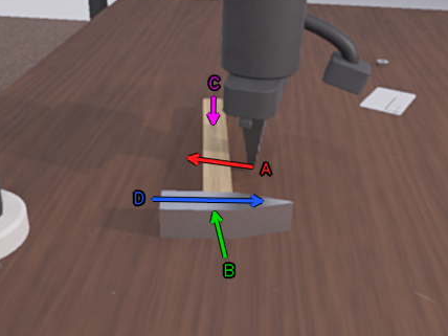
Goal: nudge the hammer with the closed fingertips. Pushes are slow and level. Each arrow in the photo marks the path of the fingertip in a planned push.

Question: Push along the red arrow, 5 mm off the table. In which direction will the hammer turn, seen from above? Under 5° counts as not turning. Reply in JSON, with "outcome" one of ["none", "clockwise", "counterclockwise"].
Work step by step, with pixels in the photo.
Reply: The push goes from (251, 166) to (189, 158).
In the photo, it goes mostly left.
The center of mass is at (214, 204). Projected to the push's height, it's at (213, 213).
The push's line passes above the center of mass.
Pushing left, above the center of mass, turns it counterclockwise.
Answer: {"outcome": "counterclockwise"}
